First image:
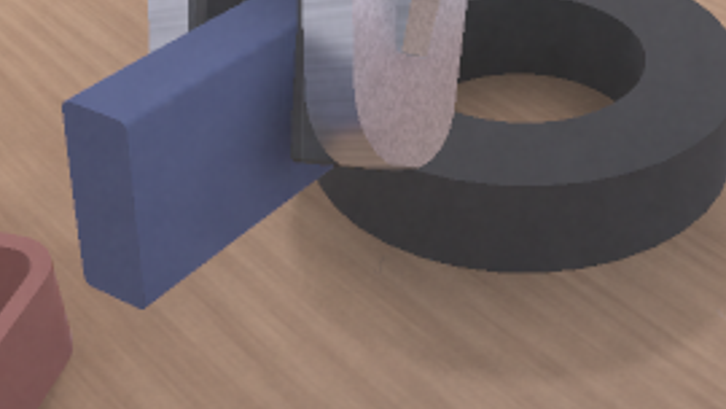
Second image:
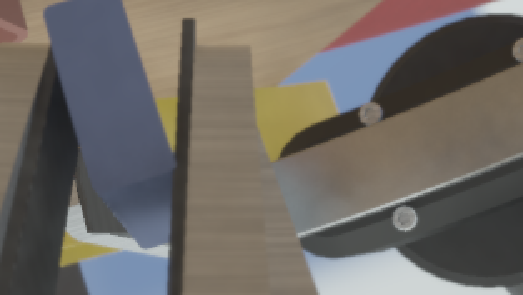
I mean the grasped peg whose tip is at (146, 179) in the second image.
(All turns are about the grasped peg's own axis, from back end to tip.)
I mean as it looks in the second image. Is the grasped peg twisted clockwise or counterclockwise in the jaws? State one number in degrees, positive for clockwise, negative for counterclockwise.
-19

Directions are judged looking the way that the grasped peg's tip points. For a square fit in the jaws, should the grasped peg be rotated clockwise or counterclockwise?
clockwise

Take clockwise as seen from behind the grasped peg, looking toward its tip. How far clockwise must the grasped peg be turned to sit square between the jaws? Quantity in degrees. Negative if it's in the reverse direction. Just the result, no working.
19
